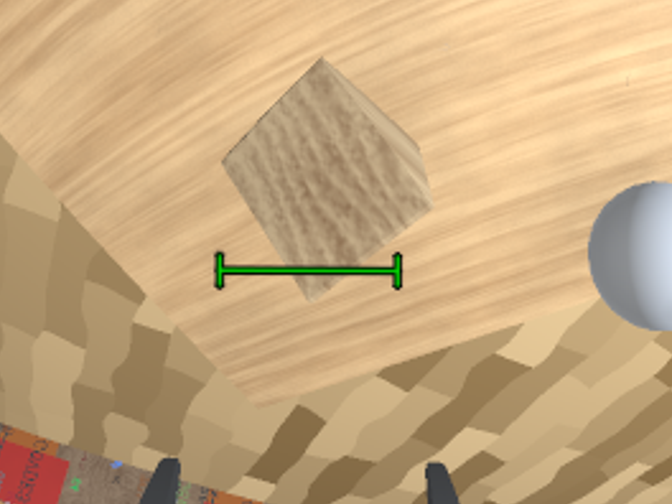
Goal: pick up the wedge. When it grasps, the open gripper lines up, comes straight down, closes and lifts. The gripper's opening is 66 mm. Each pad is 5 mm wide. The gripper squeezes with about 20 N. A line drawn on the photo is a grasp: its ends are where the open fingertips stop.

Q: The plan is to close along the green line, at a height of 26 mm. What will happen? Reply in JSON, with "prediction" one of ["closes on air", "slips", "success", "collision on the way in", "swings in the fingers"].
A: {"prediction": "slips"}
